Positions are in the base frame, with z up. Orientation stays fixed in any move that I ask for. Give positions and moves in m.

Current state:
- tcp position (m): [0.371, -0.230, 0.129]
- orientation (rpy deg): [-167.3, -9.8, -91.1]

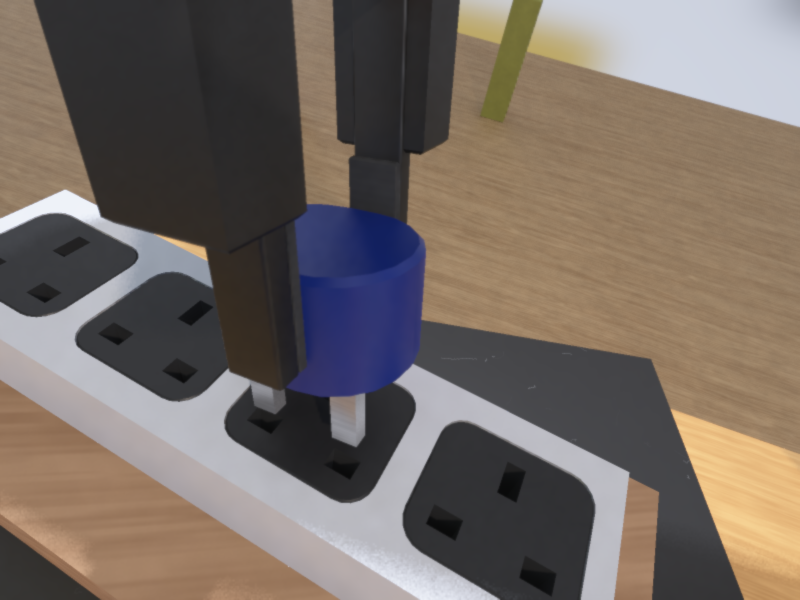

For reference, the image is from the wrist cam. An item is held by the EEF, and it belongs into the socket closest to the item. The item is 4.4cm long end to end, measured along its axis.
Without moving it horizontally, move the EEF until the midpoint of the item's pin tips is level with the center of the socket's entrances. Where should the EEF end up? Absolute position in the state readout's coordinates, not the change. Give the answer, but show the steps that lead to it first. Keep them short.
Now at [0.371, -0.230, 0.129]
Move by [0.000, 0.000, -0.004]
x: 0.371 + 0.000 = 0.371
y: -0.230 + 0.000 = -0.230
z: 0.129 - 0.004 = 0.125
Answer: [0.371, -0.230, 0.125]

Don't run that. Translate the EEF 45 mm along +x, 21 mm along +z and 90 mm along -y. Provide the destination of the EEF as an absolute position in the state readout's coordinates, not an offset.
[0.416, -0.320, 0.150]
